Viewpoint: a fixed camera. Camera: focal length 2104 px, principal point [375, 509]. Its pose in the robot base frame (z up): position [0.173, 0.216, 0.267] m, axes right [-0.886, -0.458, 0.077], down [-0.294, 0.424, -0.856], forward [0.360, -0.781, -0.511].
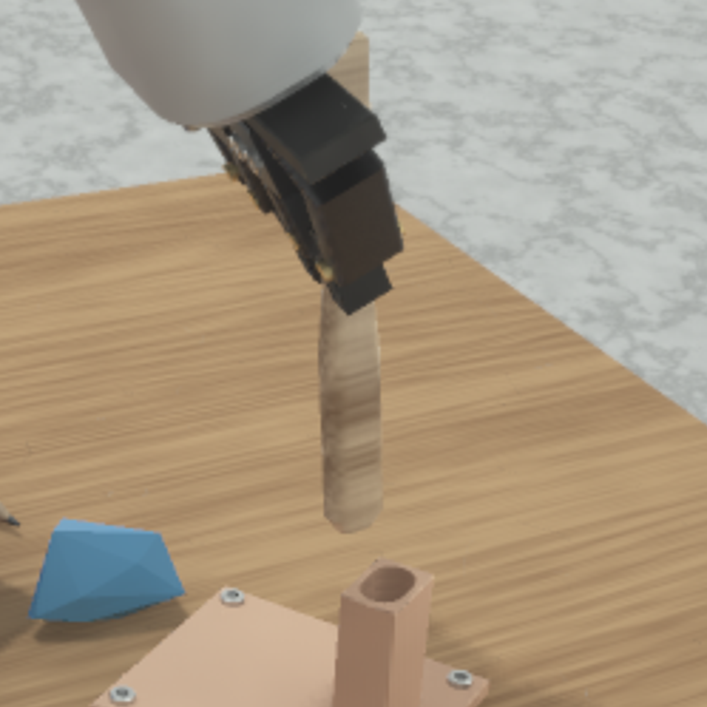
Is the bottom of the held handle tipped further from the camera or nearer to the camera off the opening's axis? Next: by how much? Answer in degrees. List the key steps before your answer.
If it were straight, the held handle would be seen about 59° from end-on
It's seen about 62° from end-on
Its top leans 62 - 59 = 3° further from the camera, so its bottom points nearer to the camera
Final answer: 3 deg nearer
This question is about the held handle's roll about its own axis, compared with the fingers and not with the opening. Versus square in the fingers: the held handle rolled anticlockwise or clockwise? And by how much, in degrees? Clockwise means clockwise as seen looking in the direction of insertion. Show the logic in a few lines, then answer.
Across its bottom, its midline runs from [338, 531] to [369, 521]
Square in the fingers, that would run from [336, 530] to [371, 522]
So it's rolled about 10° anticlockwise
Final answer: 10 deg anticlockwise
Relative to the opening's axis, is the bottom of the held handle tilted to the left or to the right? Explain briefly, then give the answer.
Bottom at [354, 526]
50 mm back along its center line: [348, 320]
If it were straight, that would be at [370, 326]
The difference has a component of 23.4 px to the left
At about 4.67 px/mm, that's 23.4 / 4.67 = 5.0 mm
Its top leans asin(5.0 / 50) = 6° that way, so its bottom points to the right
Final answer: Right
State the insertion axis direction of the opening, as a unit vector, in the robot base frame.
[0.00, 0.00, -1.00]
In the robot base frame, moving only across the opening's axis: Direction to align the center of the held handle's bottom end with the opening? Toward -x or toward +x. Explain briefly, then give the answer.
Move to the right ≈ 8.7 mm, along [-0.91, -0.42, 0.00]
Move further from the camera ≈ -12.7 mm, along [0.42, -0.91, 0.00]
x: 8.7 × -0.91 + -12.7 × 0.42 = -13.3 mm
Final answer: -x
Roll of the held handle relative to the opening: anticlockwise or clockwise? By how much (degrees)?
29 deg clockwise
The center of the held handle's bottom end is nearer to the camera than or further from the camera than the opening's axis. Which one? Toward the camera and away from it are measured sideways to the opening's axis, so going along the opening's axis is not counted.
Further
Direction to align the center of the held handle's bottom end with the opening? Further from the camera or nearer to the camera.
Nearer
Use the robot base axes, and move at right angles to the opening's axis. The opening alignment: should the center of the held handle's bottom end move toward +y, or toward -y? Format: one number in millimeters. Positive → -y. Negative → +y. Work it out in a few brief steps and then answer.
Move to the right ≈ 8.7 mm, along [-0.91, -0.42, 0.00]
Move further from the camera ≈ -12.7 mm, along [0.42, -0.91, 0.00]
y: 8.7 × -0.42 + -12.7 × -0.91 = 7.9 mm
Final answer: -7.9
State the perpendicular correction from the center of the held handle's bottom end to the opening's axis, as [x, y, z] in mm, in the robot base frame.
[-13.2, 7.9, 0.0]
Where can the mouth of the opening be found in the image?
[387, 584]
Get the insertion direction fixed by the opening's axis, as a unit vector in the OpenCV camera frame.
[-0.08, 0.86, 0.51]
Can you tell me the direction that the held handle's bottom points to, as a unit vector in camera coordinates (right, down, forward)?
[0.02, 0.89, 0.46]
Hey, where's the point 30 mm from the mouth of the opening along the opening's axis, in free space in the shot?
[399, 467]
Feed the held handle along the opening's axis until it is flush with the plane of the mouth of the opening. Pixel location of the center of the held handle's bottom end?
[352, 550]
